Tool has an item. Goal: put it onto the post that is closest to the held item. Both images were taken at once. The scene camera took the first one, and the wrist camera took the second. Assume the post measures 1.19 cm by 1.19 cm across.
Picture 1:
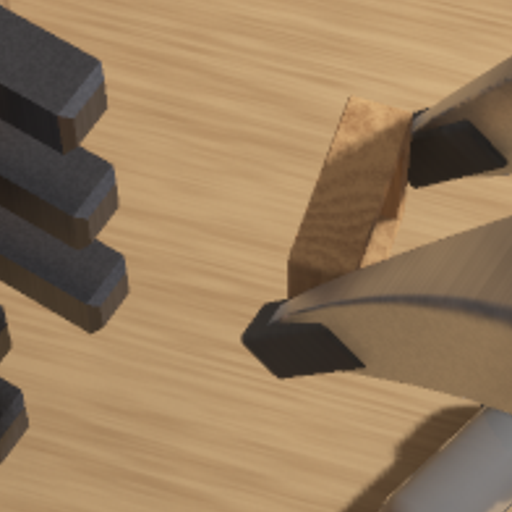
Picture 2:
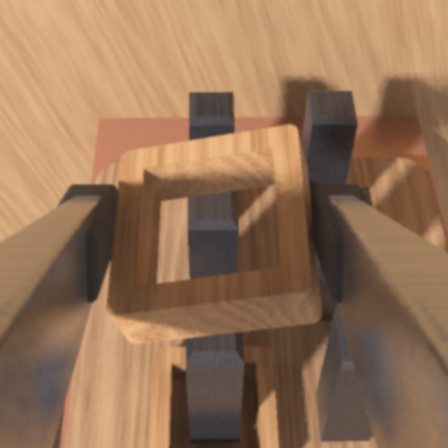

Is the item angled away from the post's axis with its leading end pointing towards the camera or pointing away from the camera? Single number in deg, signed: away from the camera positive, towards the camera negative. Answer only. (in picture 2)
0.8
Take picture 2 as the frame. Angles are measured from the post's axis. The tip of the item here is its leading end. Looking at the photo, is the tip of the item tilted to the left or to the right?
To the right.
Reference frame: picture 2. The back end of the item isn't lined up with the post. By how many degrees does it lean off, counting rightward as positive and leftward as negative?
-14.2°
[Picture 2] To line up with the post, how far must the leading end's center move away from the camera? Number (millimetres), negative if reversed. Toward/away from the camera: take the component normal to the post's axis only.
7.1
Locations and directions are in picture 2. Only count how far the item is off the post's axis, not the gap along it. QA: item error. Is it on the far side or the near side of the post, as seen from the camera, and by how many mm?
Near side, 7.1 mm
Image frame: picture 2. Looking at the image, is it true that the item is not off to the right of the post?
No
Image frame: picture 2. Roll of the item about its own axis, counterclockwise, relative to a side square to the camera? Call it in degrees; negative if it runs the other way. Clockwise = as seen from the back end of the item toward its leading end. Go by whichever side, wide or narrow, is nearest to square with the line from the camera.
-20.6
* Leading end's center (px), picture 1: (318, 225)
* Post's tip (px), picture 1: (91, 113)
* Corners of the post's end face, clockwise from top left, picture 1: (104, 79), (107, 108), (77, 146), (73, 118)
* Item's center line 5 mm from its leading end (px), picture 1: (349, 234)
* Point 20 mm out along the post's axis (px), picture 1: (196, 172)
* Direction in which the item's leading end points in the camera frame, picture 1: [-0.94, -0.28, 0.18]
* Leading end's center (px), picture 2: (222, 247)
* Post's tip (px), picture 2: (214, 331)
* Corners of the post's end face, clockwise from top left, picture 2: (193, 312), (234, 312), (235, 350), (193, 351)
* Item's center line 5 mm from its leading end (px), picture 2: (214, 230)
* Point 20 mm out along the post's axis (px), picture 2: (214, 281)
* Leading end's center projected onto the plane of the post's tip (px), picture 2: (220, 364)
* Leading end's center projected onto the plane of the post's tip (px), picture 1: (83, 94)
